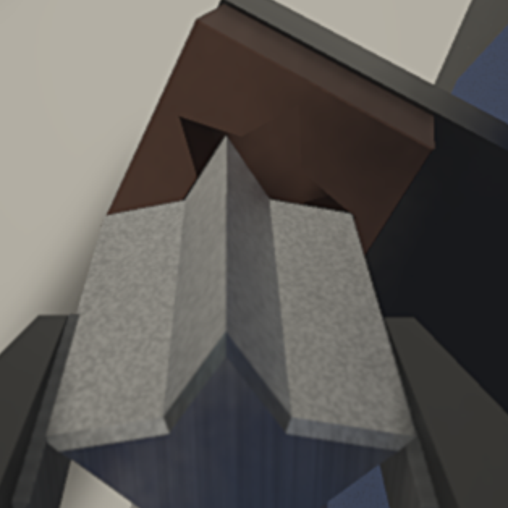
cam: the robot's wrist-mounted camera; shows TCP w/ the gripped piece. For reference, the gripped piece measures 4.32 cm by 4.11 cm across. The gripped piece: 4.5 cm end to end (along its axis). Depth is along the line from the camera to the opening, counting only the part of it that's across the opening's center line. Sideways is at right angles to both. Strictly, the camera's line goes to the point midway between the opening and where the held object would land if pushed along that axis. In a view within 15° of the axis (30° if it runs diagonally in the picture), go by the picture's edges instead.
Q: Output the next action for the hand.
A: Swing the gripped piece's rear end 18.3° left, pivoting on its leading end. Turn it 25.0° clockwise, as seen from its rear end. Move the gripped piece 1 mm left and 8 mm away from the camera. Then slide it straight in.
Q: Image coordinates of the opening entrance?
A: (251, 191)
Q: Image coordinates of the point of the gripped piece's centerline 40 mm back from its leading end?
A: (228, 448)
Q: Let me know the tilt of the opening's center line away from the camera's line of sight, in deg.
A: 28.5°
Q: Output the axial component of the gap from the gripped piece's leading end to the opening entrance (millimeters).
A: 36 mm
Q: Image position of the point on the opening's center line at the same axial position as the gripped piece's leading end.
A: (203, 271)
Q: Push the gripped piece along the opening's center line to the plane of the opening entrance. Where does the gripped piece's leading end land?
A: (271, 168)
